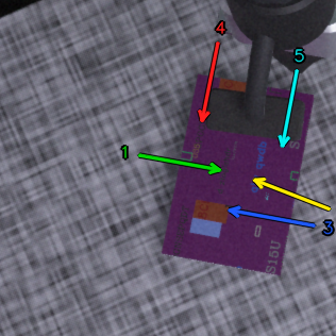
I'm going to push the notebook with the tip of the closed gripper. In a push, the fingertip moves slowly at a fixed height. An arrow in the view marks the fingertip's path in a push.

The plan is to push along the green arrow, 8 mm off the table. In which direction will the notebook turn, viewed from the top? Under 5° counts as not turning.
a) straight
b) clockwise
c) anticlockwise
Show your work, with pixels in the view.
The push goes from [139, 155] to [219, 169].
In the view, it goes mostly right.
The center of mass is at [239, 174].
The push's line passes through the center of mass.
Pushing right, through the center of mass, slides it with almost no turn.
Answer: a
